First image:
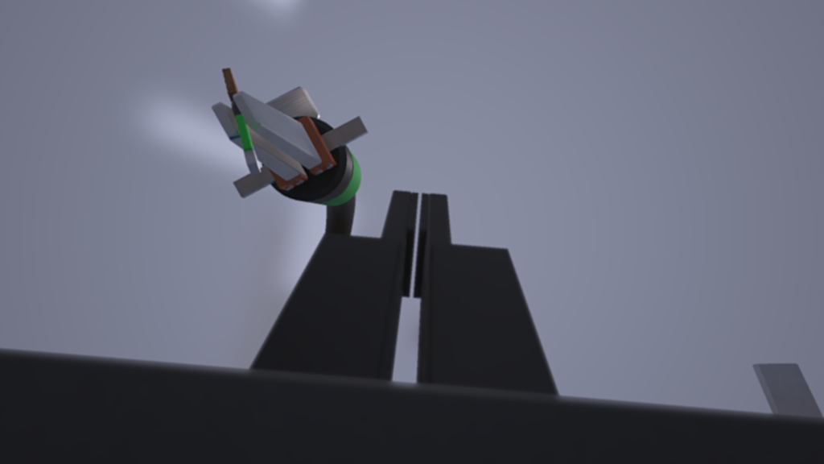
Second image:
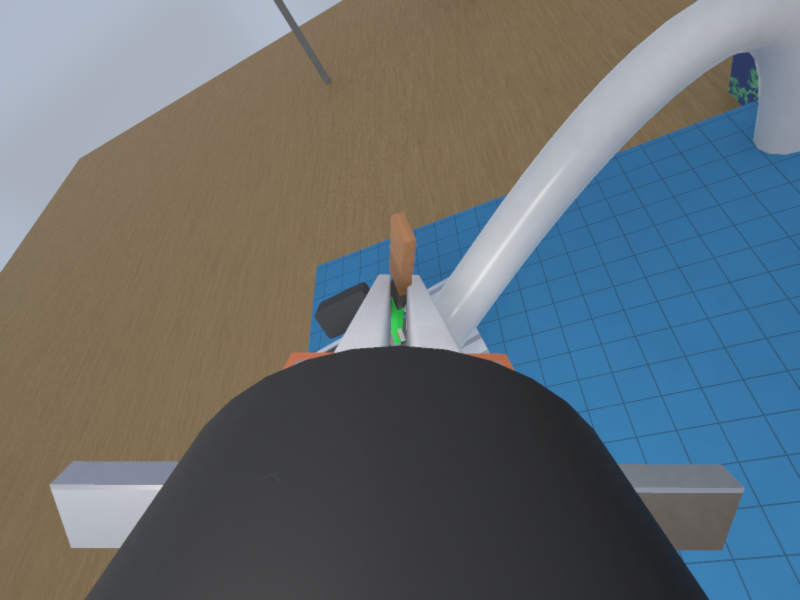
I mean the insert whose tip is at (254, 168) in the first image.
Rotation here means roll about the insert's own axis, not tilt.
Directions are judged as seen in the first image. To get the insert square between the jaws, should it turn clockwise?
no
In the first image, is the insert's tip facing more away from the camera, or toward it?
toward
